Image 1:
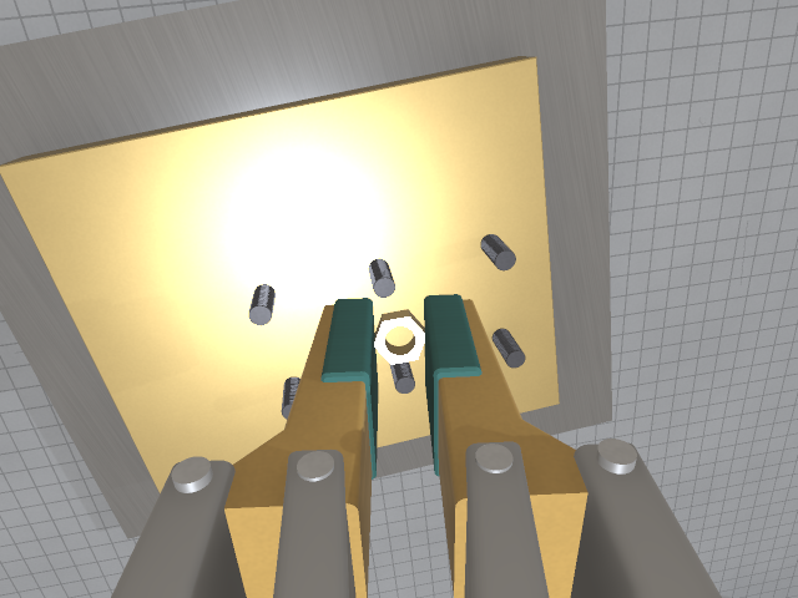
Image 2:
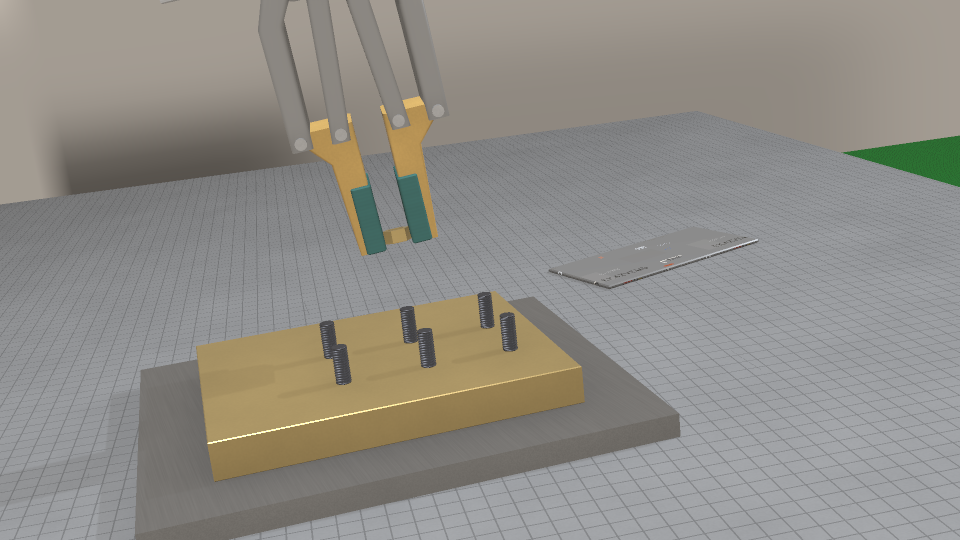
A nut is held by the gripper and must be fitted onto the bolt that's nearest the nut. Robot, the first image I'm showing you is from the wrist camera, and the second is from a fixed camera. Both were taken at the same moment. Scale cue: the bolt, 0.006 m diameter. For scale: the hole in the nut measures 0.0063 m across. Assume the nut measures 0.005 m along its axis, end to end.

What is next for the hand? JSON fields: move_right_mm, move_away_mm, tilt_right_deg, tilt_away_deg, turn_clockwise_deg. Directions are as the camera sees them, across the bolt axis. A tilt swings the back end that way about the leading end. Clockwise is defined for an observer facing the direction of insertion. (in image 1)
{"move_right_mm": -0.3, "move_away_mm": 1.3, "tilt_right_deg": 3, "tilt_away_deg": 9, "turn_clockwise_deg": 0}

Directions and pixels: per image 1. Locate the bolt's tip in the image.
[384, 287]

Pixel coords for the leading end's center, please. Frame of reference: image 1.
[399, 332]

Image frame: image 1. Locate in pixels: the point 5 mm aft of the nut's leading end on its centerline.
[400, 340]

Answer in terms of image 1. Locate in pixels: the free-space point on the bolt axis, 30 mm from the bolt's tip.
[400, 344]

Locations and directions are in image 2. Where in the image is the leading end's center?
[398, 241]

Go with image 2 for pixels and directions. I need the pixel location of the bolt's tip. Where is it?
[406, 308]

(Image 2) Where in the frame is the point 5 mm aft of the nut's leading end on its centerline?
[395, 229]

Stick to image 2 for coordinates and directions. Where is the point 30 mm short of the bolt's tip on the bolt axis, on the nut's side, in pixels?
[397, 235]

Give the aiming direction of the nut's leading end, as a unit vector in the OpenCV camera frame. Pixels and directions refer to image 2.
[0.20, 0.97, 0.13]

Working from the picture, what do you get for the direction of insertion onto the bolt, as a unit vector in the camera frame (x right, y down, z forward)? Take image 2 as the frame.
[0.10, 0.96, 0.26]

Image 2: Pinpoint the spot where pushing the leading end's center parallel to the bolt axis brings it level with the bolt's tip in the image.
[406, 307]

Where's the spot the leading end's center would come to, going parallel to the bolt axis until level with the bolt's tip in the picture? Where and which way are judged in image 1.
[384, 282]
